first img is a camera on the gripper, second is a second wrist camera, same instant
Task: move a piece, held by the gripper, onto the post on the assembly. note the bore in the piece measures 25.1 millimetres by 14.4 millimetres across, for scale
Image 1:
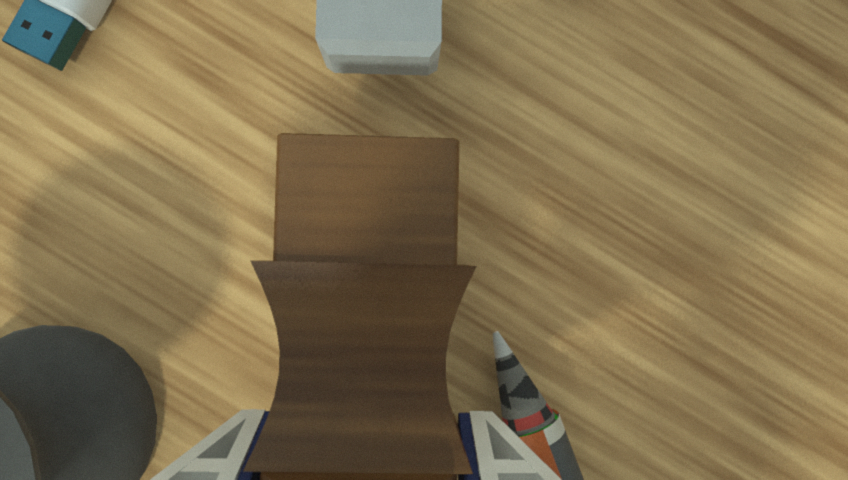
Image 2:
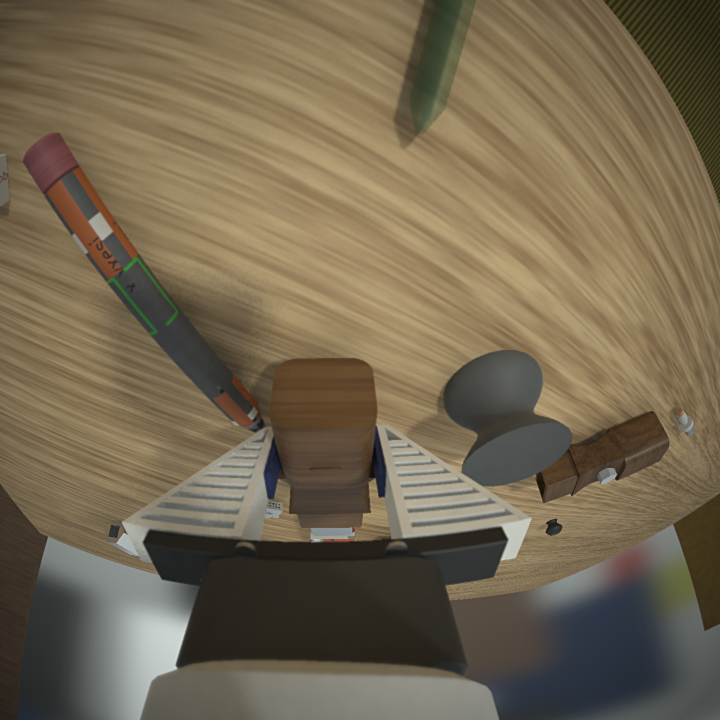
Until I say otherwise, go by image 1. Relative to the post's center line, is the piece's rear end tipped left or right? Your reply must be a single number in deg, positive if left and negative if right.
+0.3
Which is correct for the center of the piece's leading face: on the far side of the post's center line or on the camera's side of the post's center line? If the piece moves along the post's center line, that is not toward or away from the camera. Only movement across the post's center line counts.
Camera's side
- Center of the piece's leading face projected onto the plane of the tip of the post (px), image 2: [332, 522]
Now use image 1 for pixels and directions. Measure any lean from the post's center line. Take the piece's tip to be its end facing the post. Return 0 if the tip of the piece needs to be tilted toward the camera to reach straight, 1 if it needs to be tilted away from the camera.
1
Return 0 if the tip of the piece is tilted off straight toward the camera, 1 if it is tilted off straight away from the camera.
0
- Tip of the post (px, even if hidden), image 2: [330, 512]
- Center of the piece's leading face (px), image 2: [330, 510]
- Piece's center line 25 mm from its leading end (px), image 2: [329, 488]
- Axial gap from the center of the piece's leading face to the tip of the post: 18 mm
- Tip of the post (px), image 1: [380, 65]
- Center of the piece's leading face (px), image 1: [372, 148]
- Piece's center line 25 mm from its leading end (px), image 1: [369, 286]
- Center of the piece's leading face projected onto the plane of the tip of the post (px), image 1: [374, 49]
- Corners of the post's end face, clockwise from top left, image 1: [327, 54], [429, 57], [428, 75], [334, 73]
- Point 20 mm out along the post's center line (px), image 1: [378, 165]
